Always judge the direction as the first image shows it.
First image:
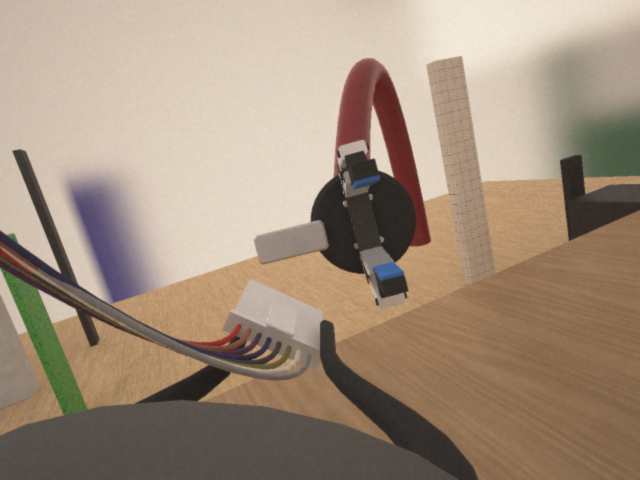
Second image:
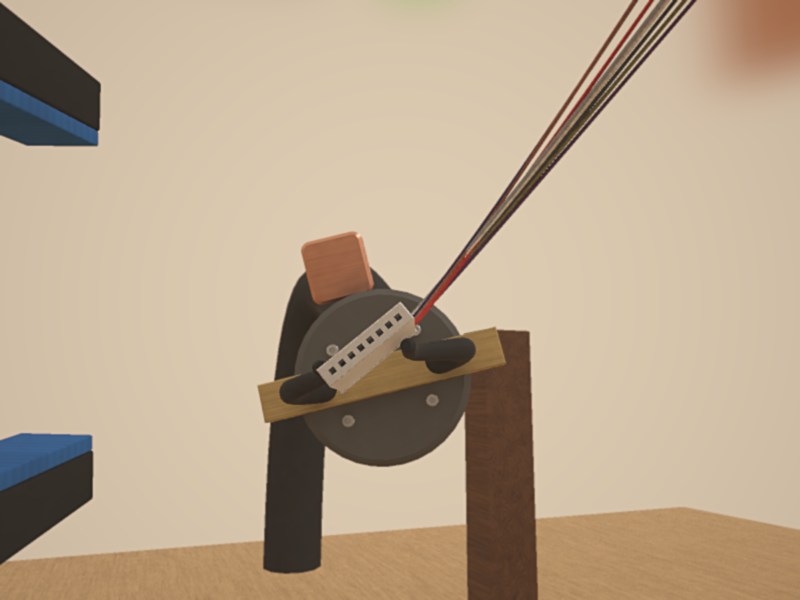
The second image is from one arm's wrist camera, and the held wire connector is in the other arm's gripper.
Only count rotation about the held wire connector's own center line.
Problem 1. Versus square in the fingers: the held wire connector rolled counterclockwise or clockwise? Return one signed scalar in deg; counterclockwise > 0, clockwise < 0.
-26
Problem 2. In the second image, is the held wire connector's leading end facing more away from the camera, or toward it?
toward
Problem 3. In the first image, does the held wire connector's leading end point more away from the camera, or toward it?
away
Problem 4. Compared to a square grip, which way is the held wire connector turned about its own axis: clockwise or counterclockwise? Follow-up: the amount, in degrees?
26 deg clockwise
